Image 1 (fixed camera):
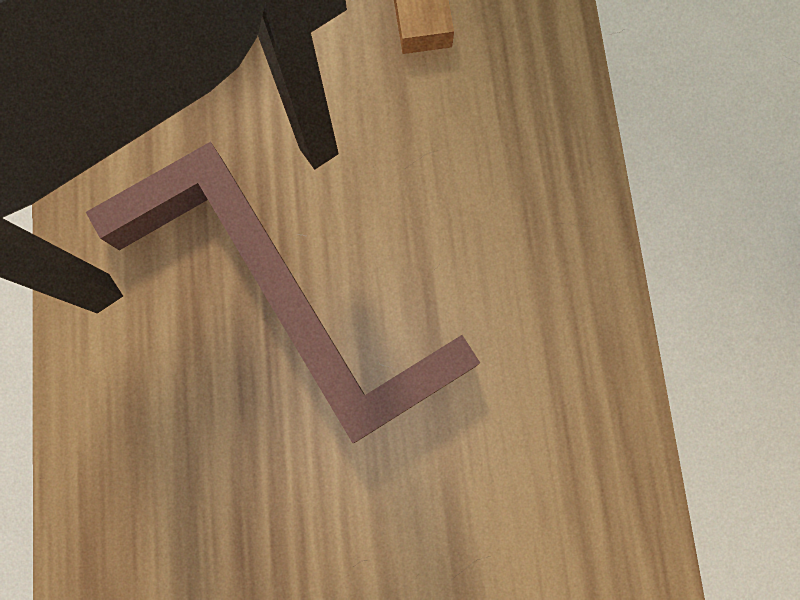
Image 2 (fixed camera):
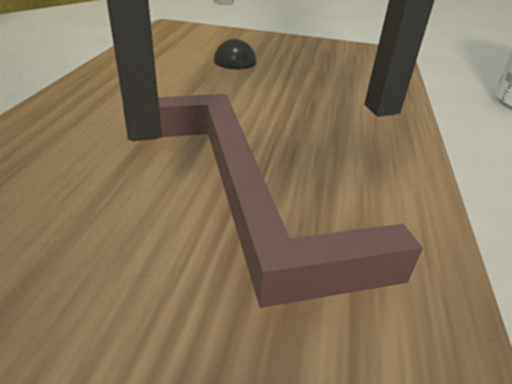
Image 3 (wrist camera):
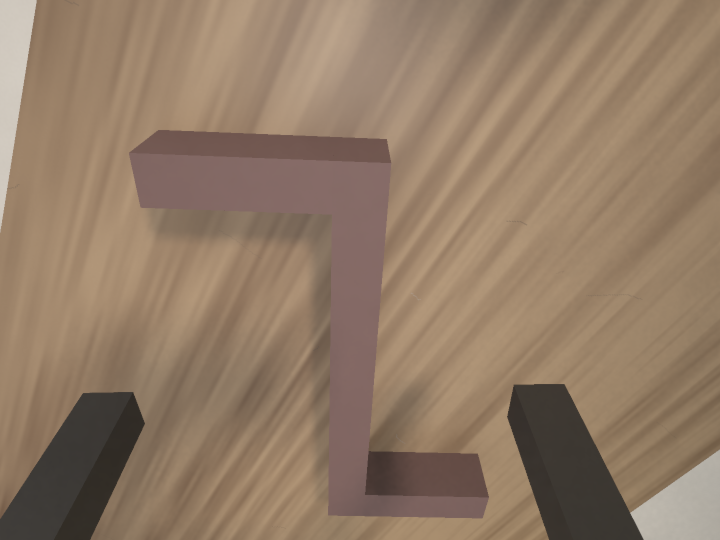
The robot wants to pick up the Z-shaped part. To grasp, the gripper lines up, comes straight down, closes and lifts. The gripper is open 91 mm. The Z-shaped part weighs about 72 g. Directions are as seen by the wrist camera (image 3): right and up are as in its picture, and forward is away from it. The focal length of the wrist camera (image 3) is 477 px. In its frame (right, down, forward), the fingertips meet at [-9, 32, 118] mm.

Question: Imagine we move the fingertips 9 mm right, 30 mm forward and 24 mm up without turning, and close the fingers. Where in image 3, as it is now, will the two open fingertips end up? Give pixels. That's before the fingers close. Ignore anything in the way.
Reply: [215, 298] and [508, 292]

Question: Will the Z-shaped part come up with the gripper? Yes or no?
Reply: Yes

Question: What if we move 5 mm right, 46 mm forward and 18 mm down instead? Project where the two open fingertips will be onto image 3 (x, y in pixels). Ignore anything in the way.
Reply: [217, 419] and [481, 414]

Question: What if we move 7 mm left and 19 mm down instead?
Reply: [113, 480] and [479, 473]

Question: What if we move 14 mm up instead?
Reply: [142, 348] and [508, 341]
